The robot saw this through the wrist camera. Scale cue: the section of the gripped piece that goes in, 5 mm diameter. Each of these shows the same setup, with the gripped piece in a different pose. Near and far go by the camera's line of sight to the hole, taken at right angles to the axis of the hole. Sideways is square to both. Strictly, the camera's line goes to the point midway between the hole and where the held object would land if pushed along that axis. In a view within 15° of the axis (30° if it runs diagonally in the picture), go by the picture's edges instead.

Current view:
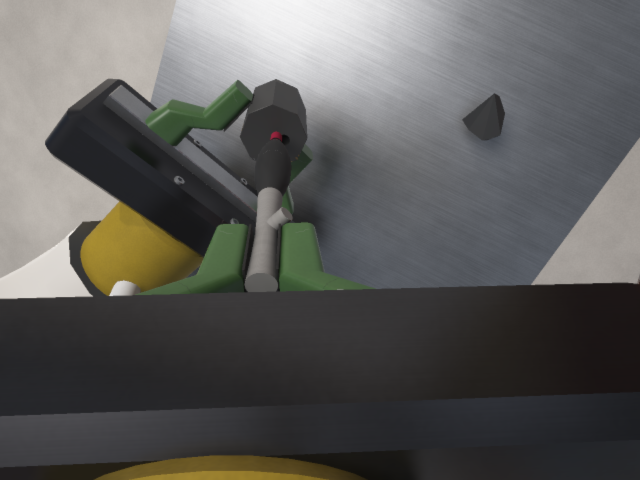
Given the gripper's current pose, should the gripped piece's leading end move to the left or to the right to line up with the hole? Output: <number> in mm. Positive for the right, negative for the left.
3

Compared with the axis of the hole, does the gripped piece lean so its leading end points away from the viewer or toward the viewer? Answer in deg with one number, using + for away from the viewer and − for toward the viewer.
0
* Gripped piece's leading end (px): (276, 136)
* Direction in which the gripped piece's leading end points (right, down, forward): [-0.05, -0.59, 0.80]

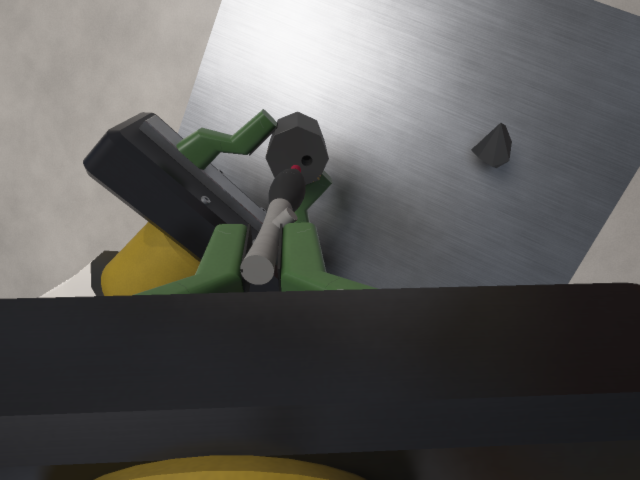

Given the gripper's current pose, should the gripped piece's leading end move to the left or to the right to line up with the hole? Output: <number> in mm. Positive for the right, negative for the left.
5

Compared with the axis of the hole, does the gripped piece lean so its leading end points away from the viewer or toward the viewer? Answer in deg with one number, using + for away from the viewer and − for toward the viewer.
3
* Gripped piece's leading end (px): (295, 169)
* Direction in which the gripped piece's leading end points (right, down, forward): [0.05, -0.42, 0.91]

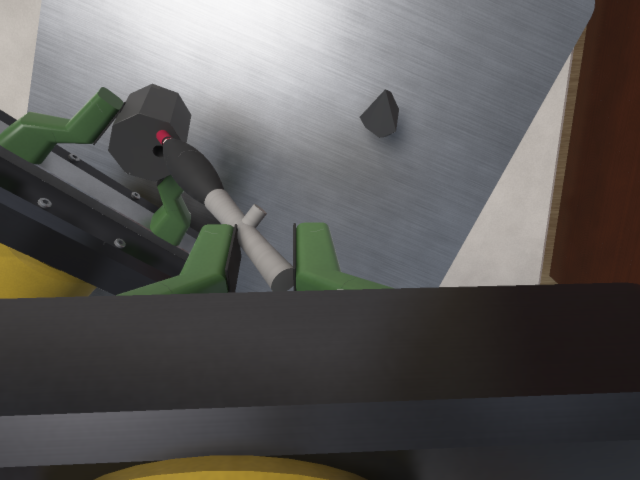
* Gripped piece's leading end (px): (162, 135)
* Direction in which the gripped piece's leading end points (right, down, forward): [-0.57, -0.55, 0.61]

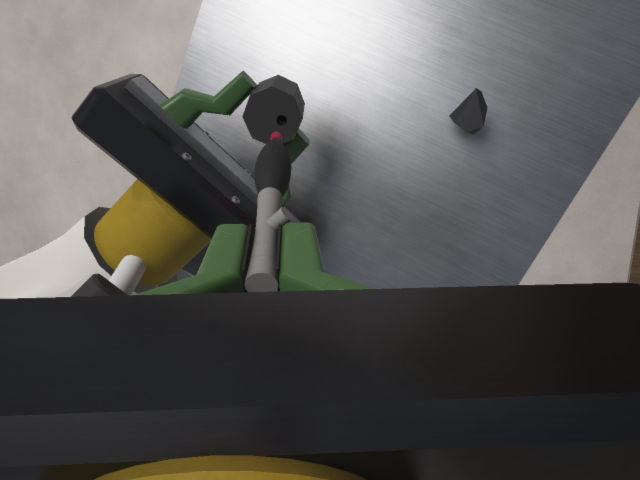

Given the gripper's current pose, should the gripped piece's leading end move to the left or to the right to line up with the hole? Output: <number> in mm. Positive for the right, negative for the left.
0

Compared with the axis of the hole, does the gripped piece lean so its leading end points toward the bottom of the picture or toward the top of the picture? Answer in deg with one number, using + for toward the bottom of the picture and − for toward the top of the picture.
-7
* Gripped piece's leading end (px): (276, 136)
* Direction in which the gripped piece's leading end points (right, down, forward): [-0.05, -0.59, 0.80]

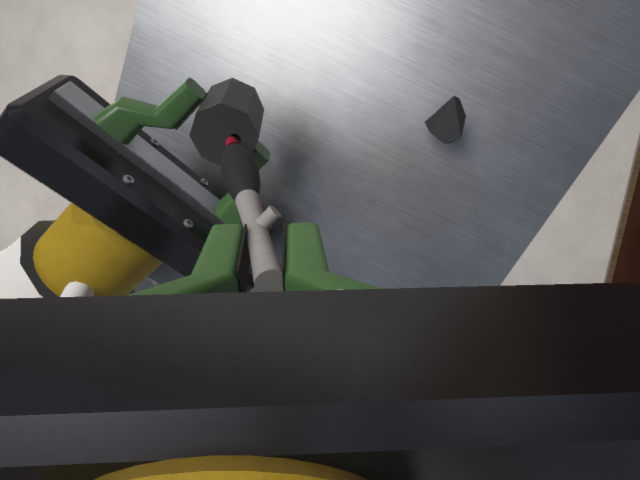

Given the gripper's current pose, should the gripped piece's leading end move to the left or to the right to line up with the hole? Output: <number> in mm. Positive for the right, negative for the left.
1

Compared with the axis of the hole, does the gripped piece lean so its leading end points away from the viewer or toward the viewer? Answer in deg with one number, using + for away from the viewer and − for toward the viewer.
6
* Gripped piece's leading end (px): (231, 141)
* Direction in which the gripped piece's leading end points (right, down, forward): [-0.27, -0.56, 0.78]

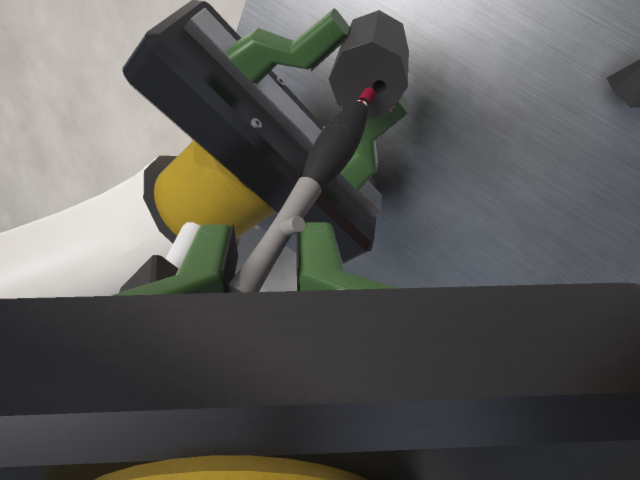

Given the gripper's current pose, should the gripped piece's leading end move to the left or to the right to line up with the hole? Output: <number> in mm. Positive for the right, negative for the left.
3

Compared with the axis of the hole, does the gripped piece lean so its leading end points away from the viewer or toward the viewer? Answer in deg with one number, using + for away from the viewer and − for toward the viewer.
-12
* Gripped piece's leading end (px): (369, 93)
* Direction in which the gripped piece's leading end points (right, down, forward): [0.43, -0.75, 0.51]

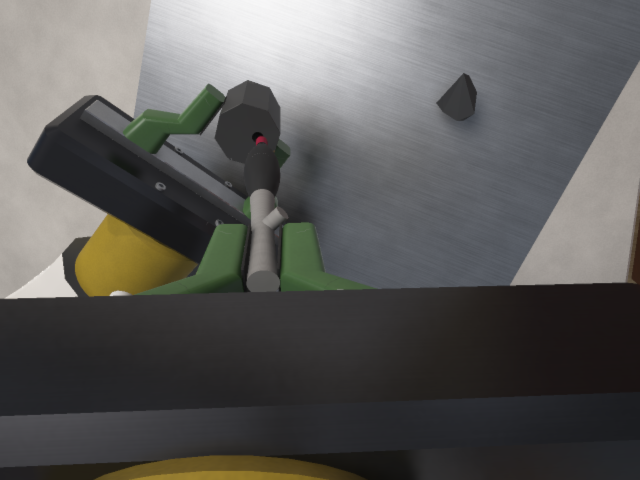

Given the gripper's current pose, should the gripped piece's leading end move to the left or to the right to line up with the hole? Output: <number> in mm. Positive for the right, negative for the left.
-2

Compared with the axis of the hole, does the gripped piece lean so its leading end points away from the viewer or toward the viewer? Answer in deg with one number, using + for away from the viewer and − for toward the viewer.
1
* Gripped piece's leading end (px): (261, 141)
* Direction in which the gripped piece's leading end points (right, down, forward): [-0.12, -0.57, 0.81]

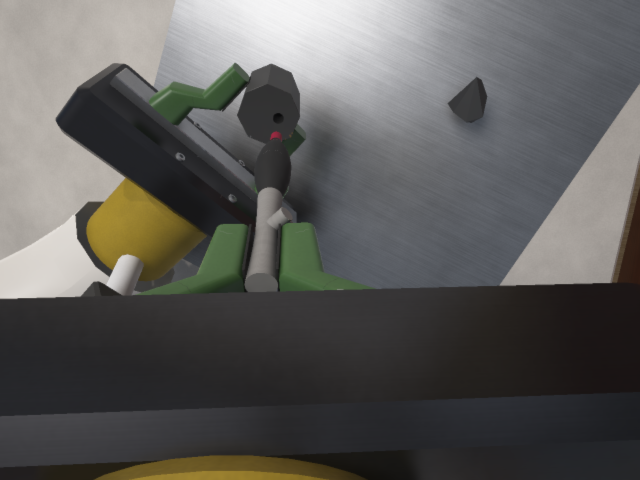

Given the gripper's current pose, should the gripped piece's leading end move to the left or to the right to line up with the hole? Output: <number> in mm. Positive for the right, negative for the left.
0

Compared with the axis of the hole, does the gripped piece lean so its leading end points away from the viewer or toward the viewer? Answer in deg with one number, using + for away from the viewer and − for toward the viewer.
0
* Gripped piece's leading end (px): (276, 136)
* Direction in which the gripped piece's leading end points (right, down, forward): [-0.05, -0.59, 0.80]
